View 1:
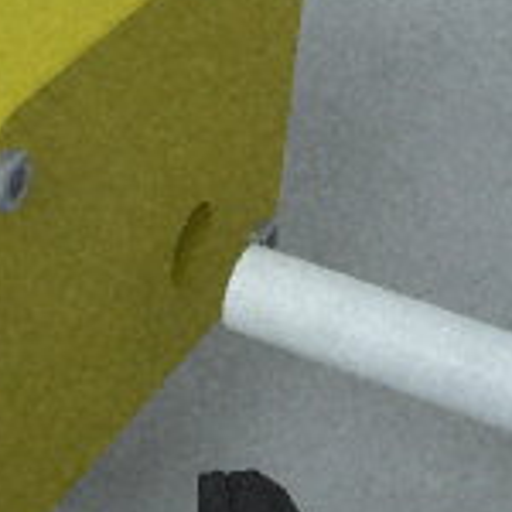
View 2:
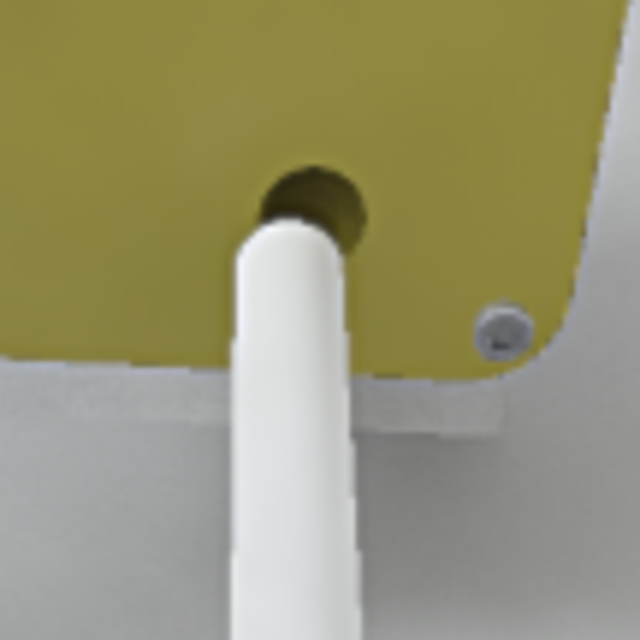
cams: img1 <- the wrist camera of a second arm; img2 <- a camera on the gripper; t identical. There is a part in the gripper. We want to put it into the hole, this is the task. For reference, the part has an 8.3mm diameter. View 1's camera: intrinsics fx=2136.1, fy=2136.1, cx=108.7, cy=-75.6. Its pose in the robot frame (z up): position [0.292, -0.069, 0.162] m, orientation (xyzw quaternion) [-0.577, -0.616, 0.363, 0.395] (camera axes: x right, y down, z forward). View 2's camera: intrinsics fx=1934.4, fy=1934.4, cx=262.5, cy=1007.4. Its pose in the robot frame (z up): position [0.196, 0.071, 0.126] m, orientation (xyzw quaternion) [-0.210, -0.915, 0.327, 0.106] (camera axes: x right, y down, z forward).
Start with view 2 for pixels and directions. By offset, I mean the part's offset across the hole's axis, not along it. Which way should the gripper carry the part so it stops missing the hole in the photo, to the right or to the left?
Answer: It should carry it to the right.

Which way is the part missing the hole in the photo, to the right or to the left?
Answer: It's missing it to the left.

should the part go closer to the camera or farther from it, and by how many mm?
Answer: closer to the camera, 1.0 mm

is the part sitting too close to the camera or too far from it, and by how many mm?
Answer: too far from the camera, 1.0 mm
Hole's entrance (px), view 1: (192, 245)
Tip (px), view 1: (242, 286)
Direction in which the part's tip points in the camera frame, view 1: [-0.88, -0.25, 0.40]
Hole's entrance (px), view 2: (312, 219)
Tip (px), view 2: (289, 272)
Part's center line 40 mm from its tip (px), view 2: (295, 591)
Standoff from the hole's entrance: 6.2 mm
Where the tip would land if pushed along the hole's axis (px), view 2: (288, 232)
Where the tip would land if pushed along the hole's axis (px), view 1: (182, 264)

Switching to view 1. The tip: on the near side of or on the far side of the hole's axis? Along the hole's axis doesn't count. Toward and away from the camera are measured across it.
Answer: Near side
